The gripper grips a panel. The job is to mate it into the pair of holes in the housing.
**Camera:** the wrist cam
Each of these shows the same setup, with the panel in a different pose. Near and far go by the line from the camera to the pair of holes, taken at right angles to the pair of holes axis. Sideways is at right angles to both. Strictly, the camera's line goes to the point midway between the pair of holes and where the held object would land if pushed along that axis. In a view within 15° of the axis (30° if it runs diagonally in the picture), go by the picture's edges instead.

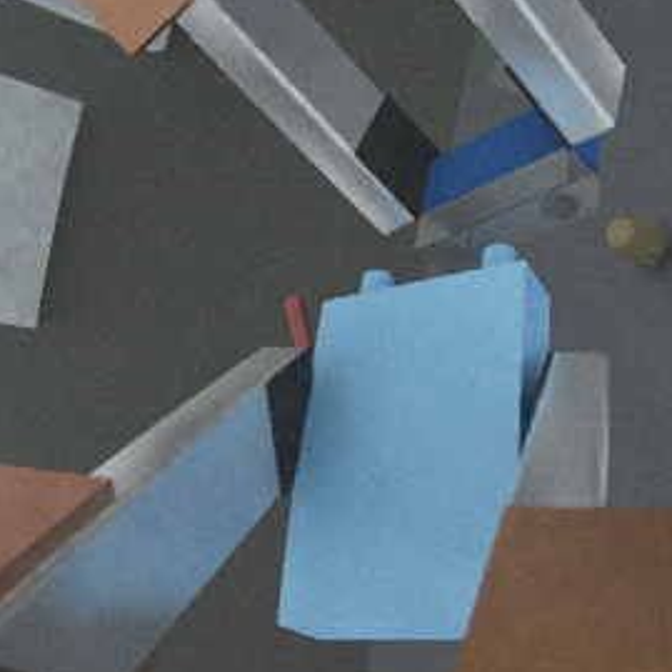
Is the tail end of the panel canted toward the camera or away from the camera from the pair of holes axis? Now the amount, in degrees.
away, 1.0 degrees

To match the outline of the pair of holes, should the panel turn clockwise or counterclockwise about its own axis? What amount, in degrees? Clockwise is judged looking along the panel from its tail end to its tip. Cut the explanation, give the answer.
counterclockwise, 16.1 degrees

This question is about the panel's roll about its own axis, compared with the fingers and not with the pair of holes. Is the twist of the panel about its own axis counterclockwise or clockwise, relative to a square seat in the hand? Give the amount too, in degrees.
counterclockwise, 15.6 degrees

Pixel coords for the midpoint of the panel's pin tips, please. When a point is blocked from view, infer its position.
(437, 264)

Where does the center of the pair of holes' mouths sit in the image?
(502, 231)

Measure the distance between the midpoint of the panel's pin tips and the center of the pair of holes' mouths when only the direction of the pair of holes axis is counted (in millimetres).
2.8 mm

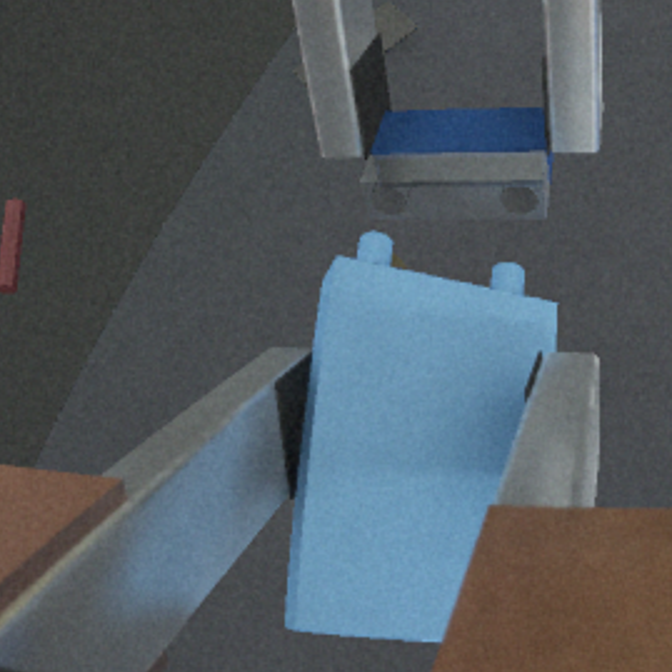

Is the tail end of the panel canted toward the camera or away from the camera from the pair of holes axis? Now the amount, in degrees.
away, 18.2 degrees

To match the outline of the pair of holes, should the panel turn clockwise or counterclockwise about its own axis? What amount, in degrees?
counterclockwise, 29.8 degrees

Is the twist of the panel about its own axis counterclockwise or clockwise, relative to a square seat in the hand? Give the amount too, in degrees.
clockwise, 29.9 degrees

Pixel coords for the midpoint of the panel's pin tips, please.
(444, 252)

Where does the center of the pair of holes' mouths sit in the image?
(452, 200)

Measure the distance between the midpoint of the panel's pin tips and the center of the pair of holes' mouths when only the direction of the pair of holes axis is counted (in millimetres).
11.8 mm

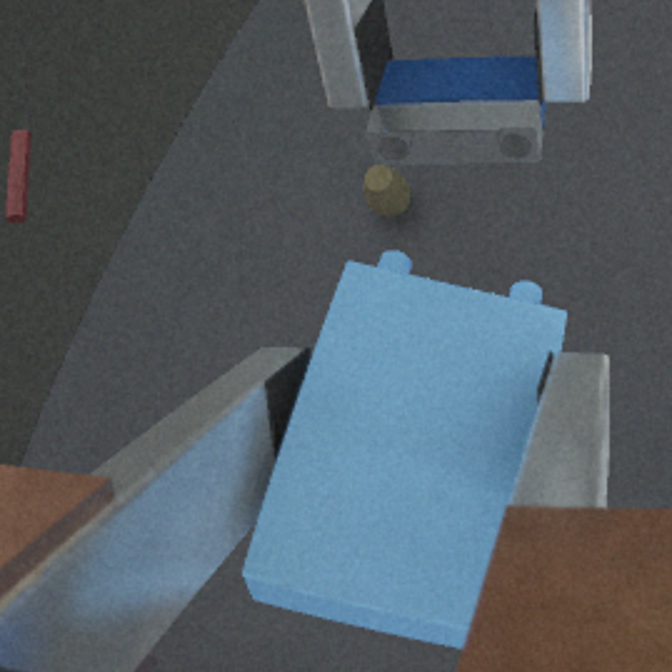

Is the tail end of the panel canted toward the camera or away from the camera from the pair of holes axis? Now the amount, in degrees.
toward, 3.8 degrees

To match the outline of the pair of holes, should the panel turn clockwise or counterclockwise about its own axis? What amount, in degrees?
counterclockwise, 14.8 degrees

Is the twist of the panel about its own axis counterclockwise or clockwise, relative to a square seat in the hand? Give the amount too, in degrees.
clockwise, 14.9 degrees

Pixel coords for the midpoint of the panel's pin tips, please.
(462, 274)

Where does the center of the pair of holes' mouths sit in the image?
(452, 147)

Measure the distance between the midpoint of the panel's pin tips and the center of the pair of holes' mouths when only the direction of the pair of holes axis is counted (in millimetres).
26.9 mm

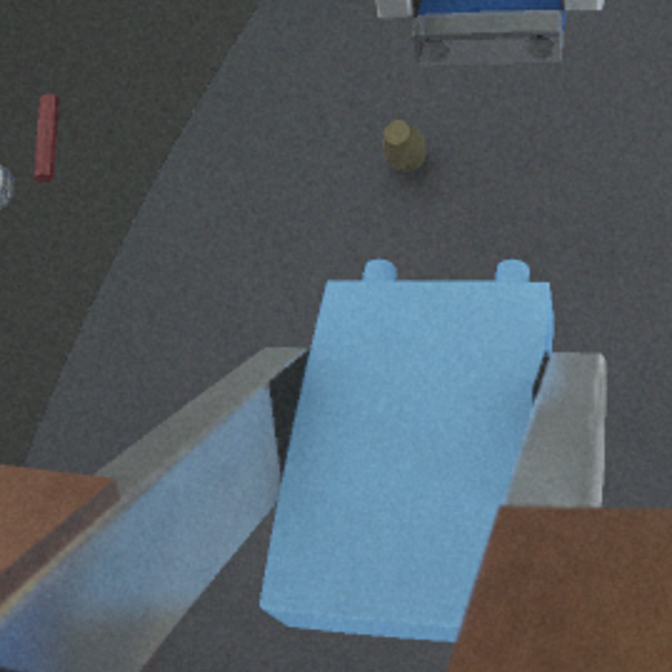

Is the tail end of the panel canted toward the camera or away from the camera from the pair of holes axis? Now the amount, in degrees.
0.0 degrees

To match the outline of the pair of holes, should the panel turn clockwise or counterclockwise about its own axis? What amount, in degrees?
0.0 degrees

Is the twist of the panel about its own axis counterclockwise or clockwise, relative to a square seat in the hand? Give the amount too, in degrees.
0.0 degrees

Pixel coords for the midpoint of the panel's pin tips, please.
(446, 266)

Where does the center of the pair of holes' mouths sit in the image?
(486, 48)

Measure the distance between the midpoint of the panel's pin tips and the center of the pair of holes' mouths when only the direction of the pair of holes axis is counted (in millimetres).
64.1 mm

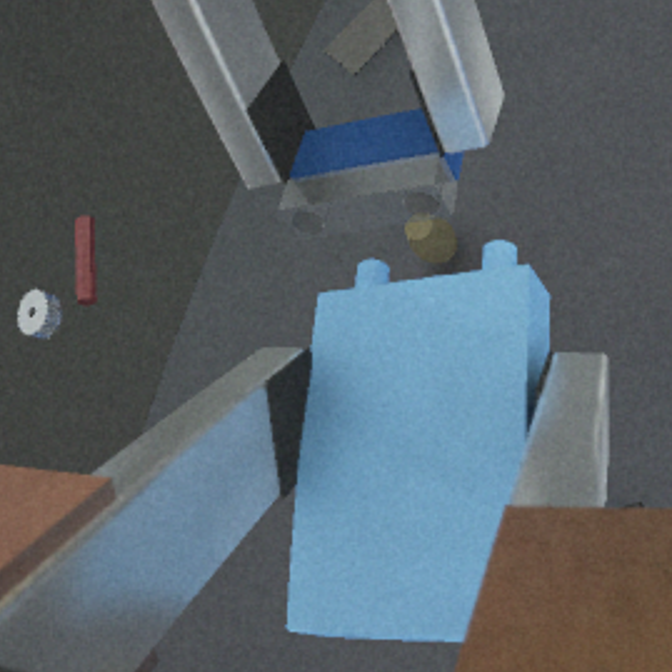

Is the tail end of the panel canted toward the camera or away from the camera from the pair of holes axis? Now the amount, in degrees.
away, 8.3 degrees

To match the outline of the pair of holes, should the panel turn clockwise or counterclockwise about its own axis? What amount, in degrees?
clockwise, 1.3 degrees

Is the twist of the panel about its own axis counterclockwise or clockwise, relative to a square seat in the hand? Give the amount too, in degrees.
counterclockwise, 12.0 degrees

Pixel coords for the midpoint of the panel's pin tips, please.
(435, 255)

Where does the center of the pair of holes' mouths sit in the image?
(362, 213)

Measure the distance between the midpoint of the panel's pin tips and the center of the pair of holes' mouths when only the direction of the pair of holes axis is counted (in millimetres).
12.5 mm

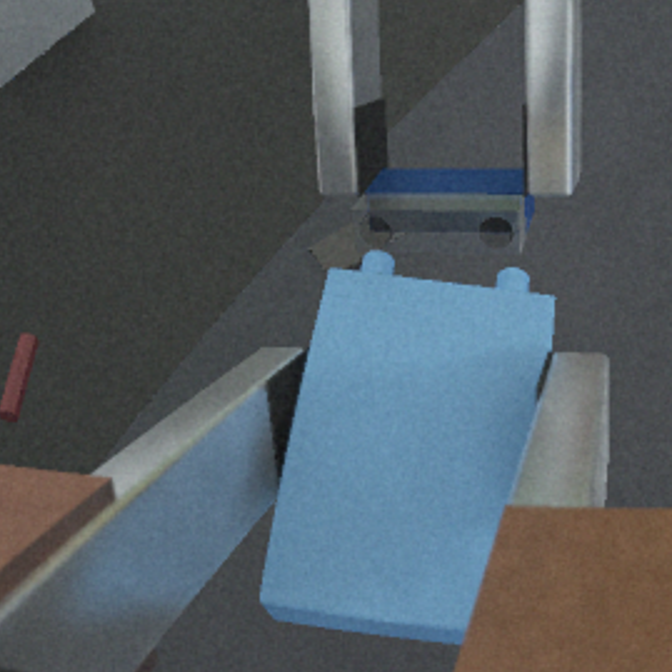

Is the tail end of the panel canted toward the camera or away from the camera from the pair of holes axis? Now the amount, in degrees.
away, 21.6 degrees

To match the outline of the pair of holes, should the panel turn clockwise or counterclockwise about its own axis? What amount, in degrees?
counterclockwise, 11.9 degrees

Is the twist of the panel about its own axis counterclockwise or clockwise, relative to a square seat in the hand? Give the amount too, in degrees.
clockwise, 11.9 degrees

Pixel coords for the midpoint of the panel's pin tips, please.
(446, 266)

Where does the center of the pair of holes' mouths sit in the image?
(434, 231)

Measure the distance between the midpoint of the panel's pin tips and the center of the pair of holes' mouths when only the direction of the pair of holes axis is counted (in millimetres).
14.4 mm

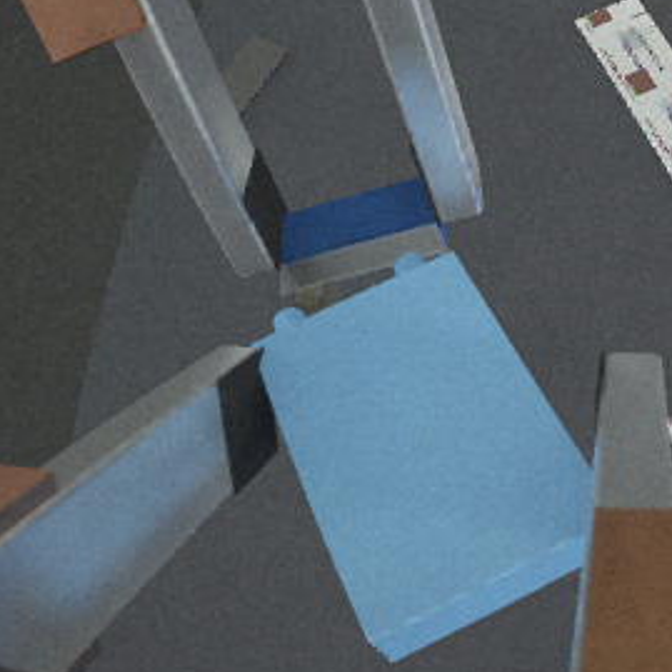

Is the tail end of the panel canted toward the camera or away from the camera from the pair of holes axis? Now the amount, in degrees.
toward, 6.6 degrees

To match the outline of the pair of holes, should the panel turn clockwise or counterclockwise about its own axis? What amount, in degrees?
counterclockwise, 5.6 degrees

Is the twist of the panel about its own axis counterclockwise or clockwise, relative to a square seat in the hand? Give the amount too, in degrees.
counterclockwise, 1.3 degrees

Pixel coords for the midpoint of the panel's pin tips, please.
(347, 289)

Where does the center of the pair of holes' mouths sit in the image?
(366, 288)

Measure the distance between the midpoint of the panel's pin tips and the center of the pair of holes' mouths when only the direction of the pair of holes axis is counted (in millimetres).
7.5 mm
